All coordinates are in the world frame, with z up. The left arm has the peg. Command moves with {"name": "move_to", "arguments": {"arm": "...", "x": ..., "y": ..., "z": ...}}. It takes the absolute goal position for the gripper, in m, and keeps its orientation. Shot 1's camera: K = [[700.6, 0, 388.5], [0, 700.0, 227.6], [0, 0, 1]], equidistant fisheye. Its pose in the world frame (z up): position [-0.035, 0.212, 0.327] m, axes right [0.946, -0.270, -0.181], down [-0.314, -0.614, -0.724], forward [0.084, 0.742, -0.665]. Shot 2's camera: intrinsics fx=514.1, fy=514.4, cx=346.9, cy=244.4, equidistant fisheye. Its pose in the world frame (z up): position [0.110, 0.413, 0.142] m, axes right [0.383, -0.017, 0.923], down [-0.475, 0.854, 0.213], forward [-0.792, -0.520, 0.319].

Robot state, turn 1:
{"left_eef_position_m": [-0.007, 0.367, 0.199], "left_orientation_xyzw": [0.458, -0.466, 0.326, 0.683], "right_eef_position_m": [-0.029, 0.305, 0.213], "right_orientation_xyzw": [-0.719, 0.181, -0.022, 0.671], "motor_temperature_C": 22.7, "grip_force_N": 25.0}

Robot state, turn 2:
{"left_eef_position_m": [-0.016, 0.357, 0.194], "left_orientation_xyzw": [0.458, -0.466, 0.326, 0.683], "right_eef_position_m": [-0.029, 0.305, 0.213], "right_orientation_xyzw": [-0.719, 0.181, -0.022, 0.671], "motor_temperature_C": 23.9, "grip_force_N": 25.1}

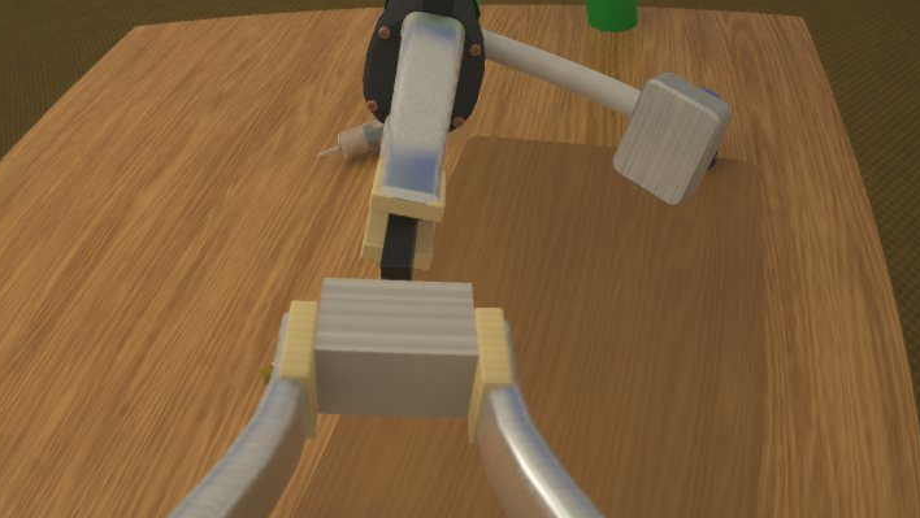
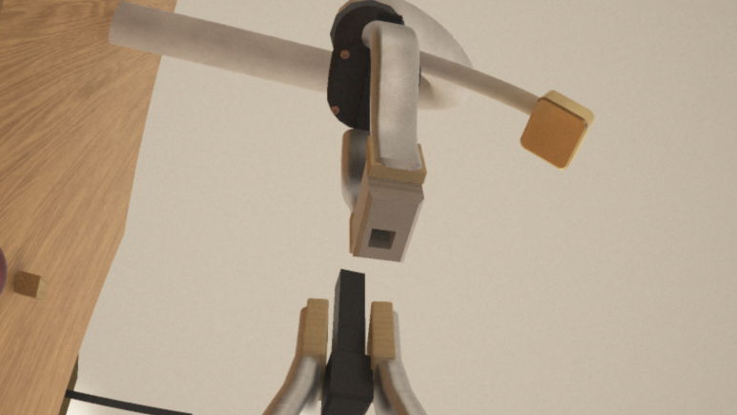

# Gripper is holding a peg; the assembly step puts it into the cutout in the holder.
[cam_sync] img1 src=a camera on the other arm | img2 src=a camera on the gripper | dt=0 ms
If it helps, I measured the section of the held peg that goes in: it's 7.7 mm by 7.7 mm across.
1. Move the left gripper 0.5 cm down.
{"name": "move_to", "arguments": {"arm": "left", "x": -0.016, "y": 0.357, "z": 0.189}}
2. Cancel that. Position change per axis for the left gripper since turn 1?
[-0.009, -0.010, -0.005]
